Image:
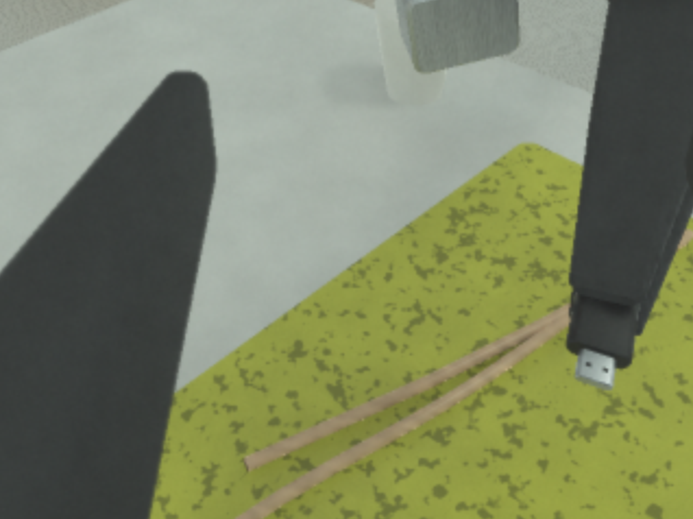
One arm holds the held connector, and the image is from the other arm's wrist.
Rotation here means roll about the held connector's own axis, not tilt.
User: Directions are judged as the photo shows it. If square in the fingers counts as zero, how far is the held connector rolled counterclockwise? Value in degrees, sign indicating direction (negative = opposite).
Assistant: -13.5
